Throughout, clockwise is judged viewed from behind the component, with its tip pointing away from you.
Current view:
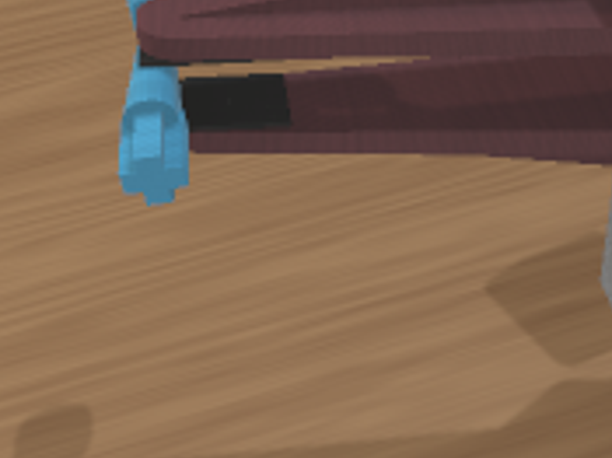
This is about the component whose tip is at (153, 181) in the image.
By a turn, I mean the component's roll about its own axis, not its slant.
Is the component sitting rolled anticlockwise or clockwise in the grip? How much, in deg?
8° clockwise
